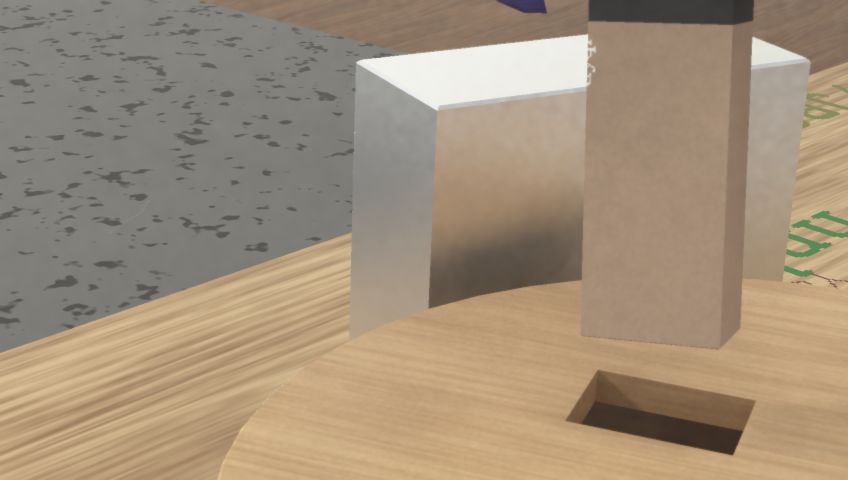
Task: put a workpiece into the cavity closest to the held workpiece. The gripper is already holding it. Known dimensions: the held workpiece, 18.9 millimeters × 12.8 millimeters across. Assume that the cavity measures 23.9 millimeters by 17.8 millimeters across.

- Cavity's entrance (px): (662, 410)
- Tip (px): (661, 332)
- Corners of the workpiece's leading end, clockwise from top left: (580, 336), (607, 317), (740, 329), (719, 349)
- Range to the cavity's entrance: 24.8 cm
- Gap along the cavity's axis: 16.1 mm
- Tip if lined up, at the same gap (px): (672, 308)
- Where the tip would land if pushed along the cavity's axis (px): (650, 437)

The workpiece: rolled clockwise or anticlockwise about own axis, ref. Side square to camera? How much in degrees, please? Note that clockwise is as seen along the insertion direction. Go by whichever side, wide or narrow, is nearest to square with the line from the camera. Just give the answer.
14° clockwise

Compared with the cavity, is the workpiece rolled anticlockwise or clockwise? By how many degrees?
2° clockwise

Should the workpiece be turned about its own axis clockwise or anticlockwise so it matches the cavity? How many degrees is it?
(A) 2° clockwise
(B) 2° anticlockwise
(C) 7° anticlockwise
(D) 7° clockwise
B

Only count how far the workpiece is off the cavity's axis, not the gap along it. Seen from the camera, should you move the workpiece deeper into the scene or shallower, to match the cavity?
Deeper

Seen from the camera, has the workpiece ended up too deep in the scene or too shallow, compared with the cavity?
Too shallow

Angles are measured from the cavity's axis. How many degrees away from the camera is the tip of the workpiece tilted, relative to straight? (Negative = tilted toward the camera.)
-12°

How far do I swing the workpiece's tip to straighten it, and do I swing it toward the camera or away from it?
12°, away from the camera

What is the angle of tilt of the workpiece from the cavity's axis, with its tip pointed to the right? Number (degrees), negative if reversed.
+4

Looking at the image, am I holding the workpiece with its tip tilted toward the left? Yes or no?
No
